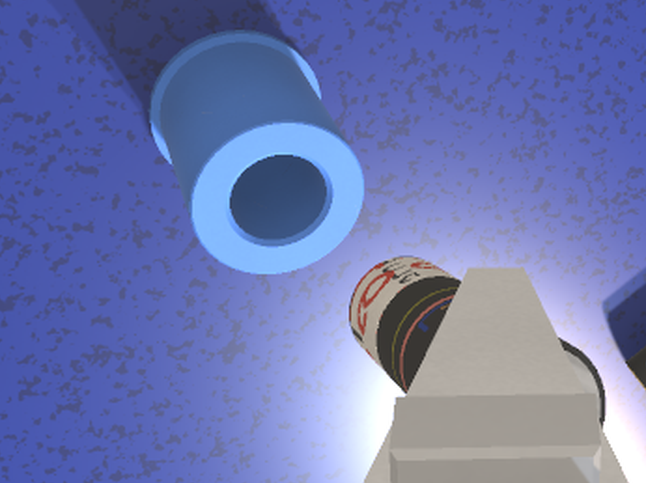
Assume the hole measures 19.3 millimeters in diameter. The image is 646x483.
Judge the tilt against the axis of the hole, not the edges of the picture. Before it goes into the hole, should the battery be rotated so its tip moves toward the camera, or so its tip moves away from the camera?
It should be rotated so its tip moves toward the camera.
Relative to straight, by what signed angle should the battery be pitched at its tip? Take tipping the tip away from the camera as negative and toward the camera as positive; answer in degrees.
+21°
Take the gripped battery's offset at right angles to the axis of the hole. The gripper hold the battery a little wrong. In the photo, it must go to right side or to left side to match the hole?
Left side
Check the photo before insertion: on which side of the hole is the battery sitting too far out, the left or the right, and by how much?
The right, 10 mm
